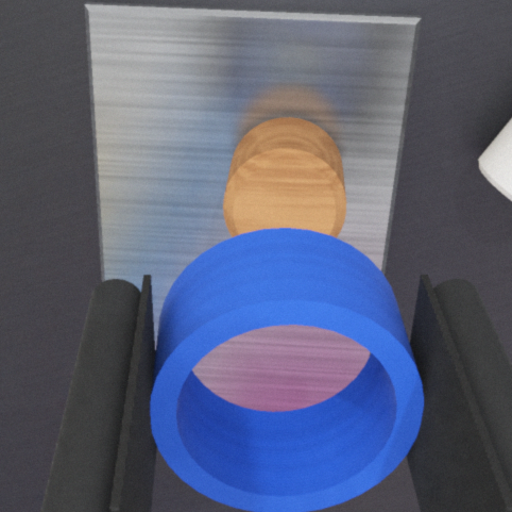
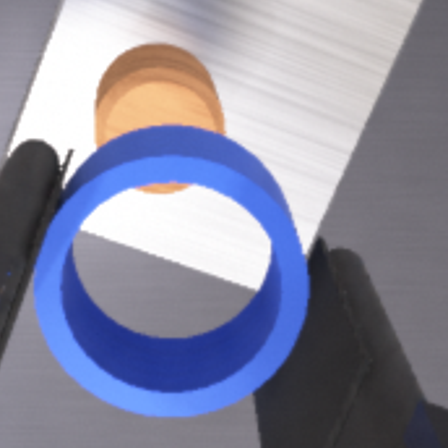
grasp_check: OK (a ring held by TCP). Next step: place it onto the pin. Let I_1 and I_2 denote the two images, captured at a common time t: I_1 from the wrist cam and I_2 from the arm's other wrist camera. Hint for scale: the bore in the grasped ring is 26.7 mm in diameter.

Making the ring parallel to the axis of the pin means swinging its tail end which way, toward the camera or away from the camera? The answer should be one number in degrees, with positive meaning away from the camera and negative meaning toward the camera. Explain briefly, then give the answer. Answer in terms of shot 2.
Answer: If it were straight, the ring would be seen about 22° from end-on
It's seen about 18° from end-on
Its tail end leans 22 - 18 = 4° toward the camera, so its leading end points away from the camera
So: 4
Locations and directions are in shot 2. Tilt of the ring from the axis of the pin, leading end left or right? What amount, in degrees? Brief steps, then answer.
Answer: Leading end at (171, 245)
10 mm back along its center line: (171, 269)
If it were straight, that would be at (175, 275)
The difference has a component of 3.6 px left
At about 7.91 px/mm, that's 3.6 / 7.91 = 0.5 mm
Its tail end leans asin(0.5 / 10) = 3° that way, so its leading end points right
So: right, 3°
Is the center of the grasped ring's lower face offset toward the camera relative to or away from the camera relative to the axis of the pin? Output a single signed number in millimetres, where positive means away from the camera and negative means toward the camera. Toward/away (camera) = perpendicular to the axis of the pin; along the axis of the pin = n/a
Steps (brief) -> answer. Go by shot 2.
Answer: Shot 2: leading end at (171, 245), pin at (160, 135)
Shot 1: leading end at (278, 336), pin at (284, 213)
Let g be the gap along the axis, d the offset away from shot 2's camera, and s the offset to the right in shot 2
s ≈ -0.6 mm
In shot 2 it looks 14.6 mm out along the axis: 0.3 g + 0.95 d = 14.6
In shot 1 it looks 16.5 mm out along the axis: 0.38 g - 0.81 d + 0.44 s = 16.5
Solving: g = 45.9 mm, d = 0.9 mm
So: 0.9
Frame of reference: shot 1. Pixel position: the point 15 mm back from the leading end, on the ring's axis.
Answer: (284, 403)
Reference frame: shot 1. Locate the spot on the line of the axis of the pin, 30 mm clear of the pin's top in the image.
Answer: (280, 290)
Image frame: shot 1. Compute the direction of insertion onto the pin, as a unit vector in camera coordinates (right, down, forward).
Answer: [0.08, -0.56, 0.82]
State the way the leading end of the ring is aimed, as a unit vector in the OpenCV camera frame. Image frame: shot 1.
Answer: [0.00, -0.61, 0.80]
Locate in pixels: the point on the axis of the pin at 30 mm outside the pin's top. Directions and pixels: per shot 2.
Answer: (169, 196)
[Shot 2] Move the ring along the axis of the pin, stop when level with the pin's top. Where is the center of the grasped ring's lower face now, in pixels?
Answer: (157, 142)
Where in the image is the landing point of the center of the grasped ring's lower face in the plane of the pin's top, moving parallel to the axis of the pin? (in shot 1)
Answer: (284, 207)
